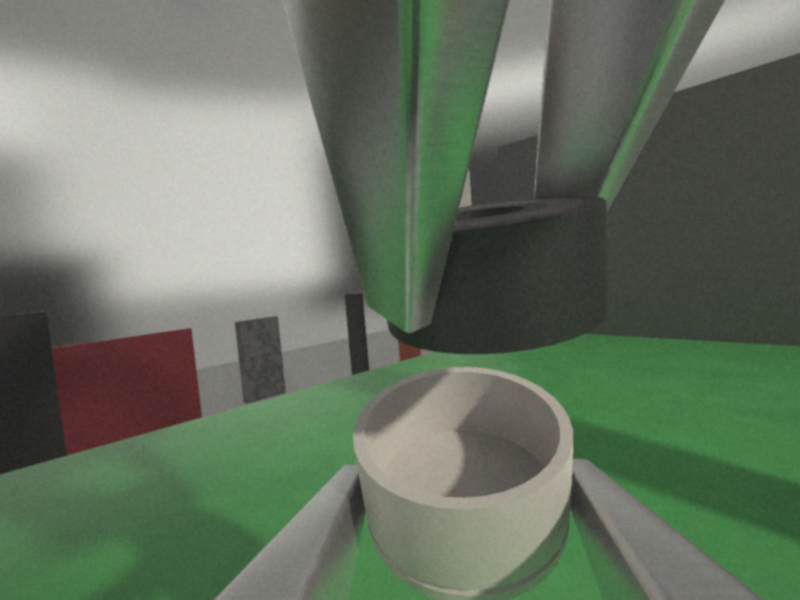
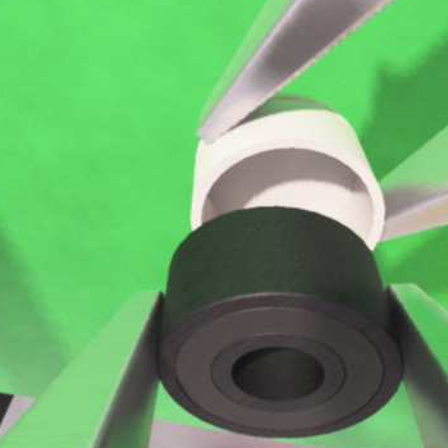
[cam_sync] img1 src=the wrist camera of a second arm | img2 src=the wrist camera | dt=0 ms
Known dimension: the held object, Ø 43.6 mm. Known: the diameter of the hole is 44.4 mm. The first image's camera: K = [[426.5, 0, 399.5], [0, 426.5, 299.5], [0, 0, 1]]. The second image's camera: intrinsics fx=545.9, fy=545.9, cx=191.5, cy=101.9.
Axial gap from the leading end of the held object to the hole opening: 28 mm
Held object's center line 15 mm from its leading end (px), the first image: (484,239)
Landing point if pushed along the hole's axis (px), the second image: (262,203)
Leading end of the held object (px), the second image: (271,283)
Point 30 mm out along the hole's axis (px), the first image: (450,302)
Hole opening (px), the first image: (458,421)
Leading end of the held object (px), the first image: (491,310)
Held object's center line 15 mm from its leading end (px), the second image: (275,348)
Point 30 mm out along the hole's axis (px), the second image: (301,312)
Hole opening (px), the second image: (286,221)

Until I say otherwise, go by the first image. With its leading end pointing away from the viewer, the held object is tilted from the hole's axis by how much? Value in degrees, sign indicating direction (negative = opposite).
-5

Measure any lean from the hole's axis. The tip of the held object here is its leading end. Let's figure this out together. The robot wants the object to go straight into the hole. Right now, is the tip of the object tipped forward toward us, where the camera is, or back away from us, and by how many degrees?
Forward toward us, 5 degrees.
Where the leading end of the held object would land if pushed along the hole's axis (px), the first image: (495,420)

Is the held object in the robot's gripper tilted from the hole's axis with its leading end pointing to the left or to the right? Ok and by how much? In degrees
3° right

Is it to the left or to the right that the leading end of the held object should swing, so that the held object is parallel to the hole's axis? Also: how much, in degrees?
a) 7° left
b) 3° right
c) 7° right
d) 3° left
d
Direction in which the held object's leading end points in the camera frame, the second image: [0.07, -0.53, 0.85]
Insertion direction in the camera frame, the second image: [0.05, -0.44, 0.90]

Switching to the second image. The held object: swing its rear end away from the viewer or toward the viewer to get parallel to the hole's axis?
Toward

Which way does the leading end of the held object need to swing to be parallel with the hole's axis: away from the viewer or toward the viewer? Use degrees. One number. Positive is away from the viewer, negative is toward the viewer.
+5
